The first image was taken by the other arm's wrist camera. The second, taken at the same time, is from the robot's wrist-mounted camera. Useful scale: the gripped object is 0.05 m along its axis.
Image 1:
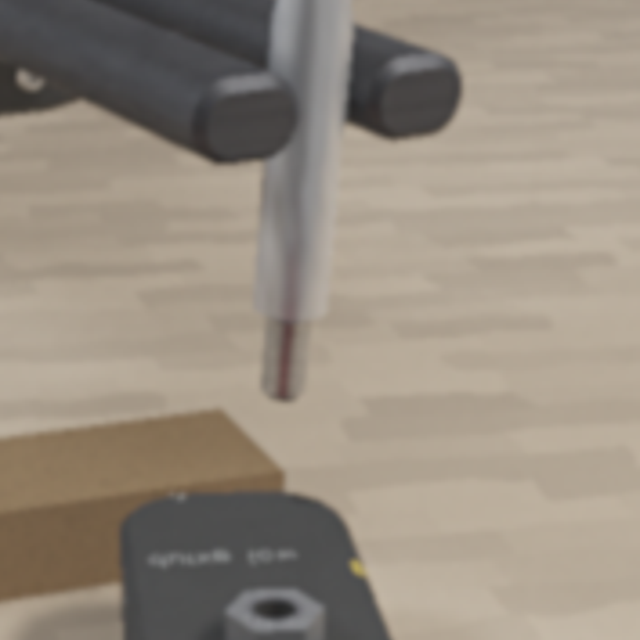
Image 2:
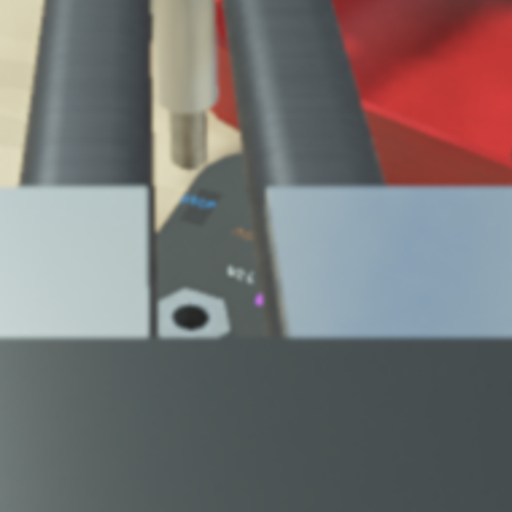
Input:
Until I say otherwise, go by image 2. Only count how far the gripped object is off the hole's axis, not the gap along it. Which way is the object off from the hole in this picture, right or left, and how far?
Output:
Left, 0.7 mm
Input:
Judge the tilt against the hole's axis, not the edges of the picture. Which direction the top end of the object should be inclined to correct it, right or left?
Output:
It should be inclined to the right.
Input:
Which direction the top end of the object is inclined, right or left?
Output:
It is inclined to the left.
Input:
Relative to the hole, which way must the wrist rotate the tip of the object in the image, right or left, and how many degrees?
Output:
Left, 2 degrees
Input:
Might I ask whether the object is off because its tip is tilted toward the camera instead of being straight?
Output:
Yes
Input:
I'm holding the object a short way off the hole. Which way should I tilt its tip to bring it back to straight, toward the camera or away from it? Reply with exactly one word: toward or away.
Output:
away
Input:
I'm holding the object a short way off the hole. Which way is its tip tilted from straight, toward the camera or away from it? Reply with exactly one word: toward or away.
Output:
toward
